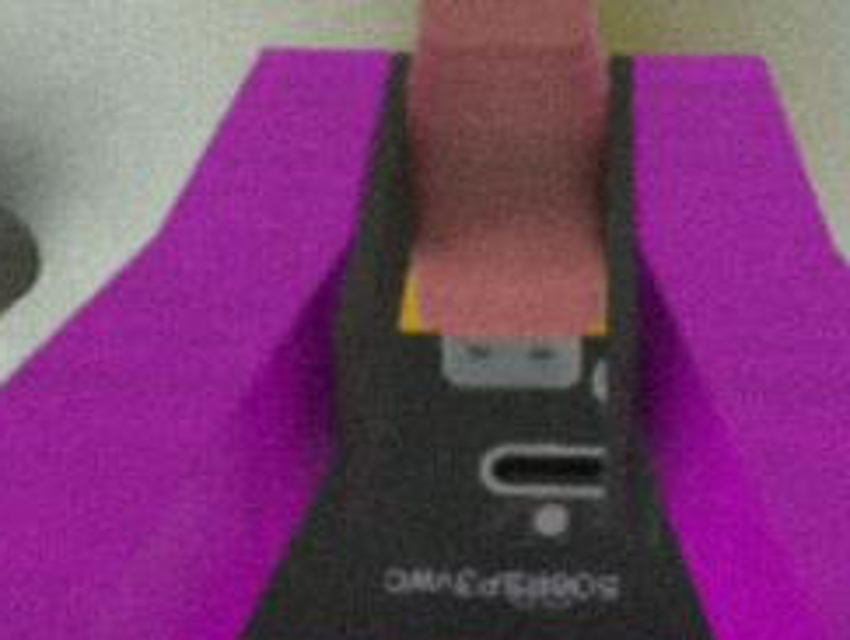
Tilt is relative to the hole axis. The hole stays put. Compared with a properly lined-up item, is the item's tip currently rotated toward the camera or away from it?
The tip is rotated 3° away from the camera.

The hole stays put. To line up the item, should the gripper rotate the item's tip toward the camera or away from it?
Rotate the tip 3° toward the camera.

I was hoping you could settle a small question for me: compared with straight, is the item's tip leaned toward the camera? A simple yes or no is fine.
No

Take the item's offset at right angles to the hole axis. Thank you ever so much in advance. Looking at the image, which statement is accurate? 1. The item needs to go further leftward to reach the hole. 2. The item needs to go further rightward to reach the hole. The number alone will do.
2

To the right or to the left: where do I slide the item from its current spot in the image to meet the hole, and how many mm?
To the right, 2.4 mm

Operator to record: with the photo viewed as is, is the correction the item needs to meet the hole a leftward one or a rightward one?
Rightward

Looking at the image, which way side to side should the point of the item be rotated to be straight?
Right

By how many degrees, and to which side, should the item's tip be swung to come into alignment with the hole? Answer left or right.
2 degrees, right

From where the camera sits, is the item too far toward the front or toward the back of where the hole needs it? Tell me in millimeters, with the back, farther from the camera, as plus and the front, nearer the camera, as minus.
-1.1 mm

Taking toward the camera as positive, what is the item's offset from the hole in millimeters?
1.1 mm
